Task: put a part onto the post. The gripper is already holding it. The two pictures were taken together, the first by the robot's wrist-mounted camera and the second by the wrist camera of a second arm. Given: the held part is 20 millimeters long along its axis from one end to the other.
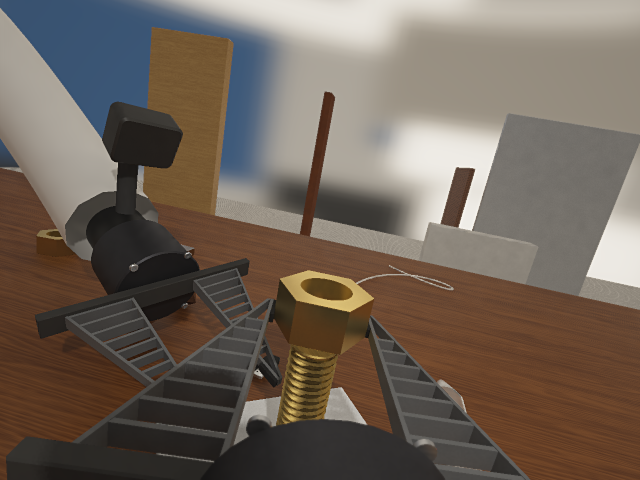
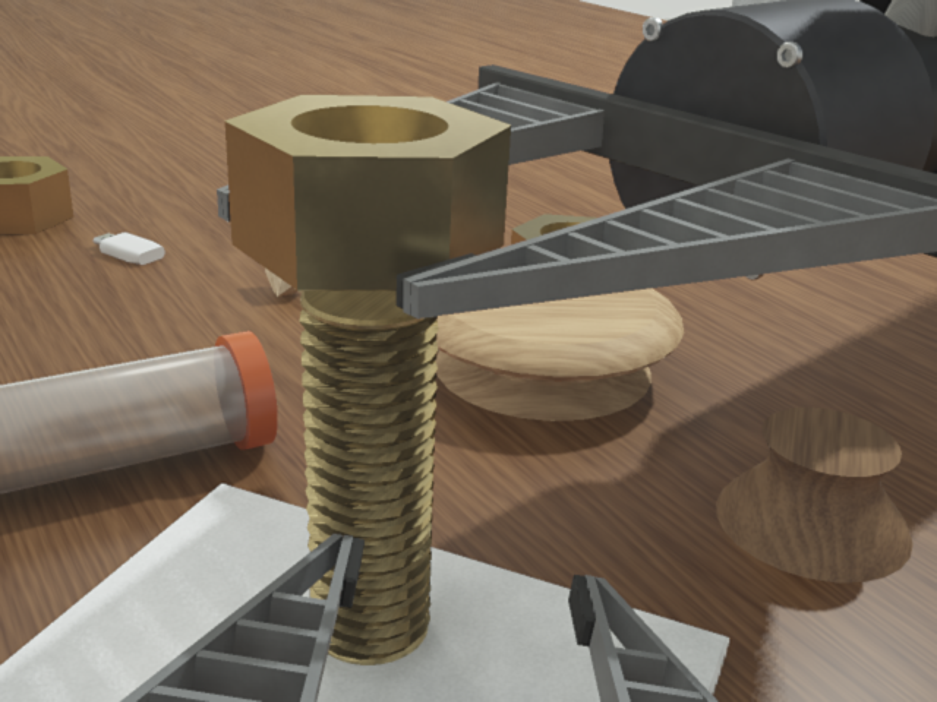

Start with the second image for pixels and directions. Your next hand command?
It's lined up and straight, so guide it straight on.
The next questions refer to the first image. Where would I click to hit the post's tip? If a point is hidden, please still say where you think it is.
[315, 343]
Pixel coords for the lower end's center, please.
[318, 327]
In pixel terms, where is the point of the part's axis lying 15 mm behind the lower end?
[324, 299]
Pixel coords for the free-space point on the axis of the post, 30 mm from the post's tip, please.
[327, 285]
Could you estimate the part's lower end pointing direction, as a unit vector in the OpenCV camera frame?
[-0.18, 0.95, 0.25]
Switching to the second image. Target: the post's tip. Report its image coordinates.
[369, 293]
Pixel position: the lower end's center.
[370, 246]
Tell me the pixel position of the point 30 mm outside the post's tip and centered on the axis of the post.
[369, 115]
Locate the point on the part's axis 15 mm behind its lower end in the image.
[370, 157]
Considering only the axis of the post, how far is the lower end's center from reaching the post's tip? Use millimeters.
8.3 mm
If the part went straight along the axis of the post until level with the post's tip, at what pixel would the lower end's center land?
[370, 293]
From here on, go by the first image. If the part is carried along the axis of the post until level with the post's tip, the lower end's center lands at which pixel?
[315, 343]
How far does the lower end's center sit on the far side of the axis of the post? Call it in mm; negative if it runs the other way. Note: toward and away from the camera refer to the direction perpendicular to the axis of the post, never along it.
-0.1
